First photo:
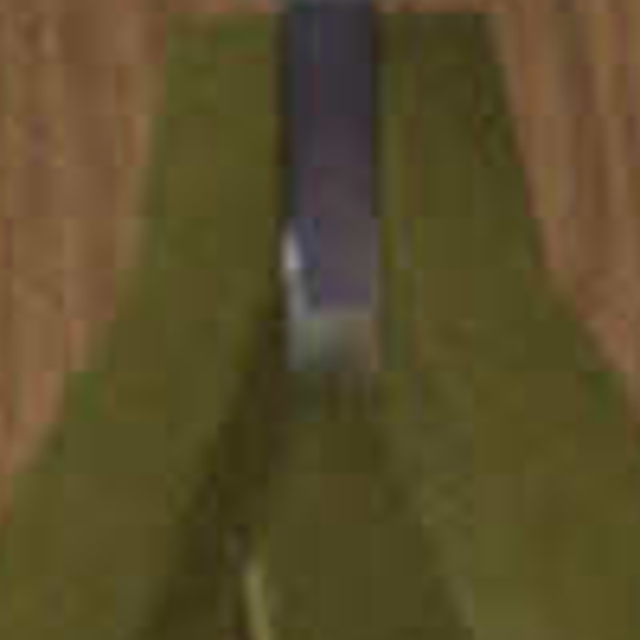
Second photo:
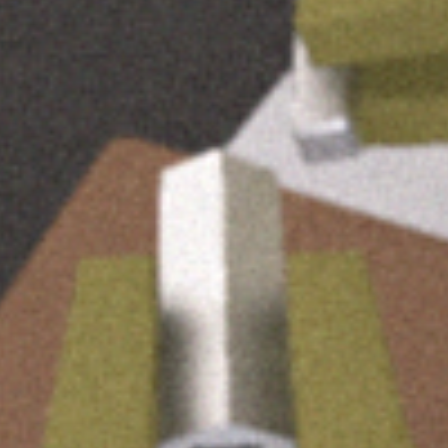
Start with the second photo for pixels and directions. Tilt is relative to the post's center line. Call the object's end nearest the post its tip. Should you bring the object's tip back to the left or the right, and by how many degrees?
The right, 5°
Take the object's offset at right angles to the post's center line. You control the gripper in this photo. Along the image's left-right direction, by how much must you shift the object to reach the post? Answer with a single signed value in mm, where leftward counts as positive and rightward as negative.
-11.1 mm
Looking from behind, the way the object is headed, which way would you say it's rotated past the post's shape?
Clockwise.
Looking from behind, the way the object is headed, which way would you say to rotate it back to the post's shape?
Counterclockwise.
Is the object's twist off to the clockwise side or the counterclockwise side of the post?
clockwise
